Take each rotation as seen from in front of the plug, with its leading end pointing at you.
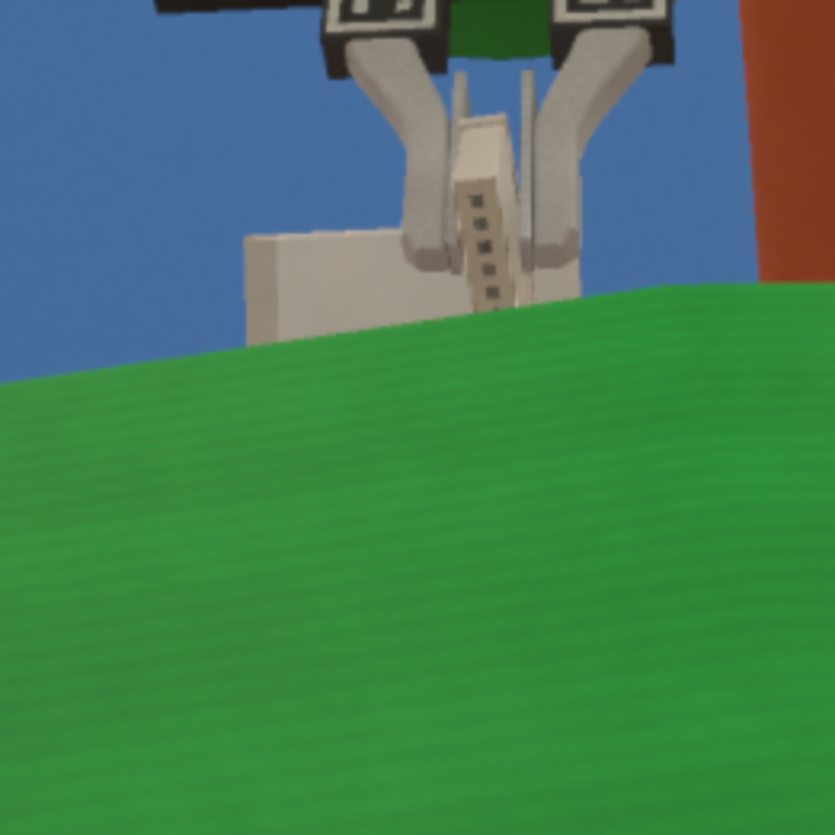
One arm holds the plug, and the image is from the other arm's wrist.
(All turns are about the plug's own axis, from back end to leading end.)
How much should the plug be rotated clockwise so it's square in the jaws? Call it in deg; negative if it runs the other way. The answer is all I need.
5
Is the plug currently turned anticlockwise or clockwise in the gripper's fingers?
Anticlockwise
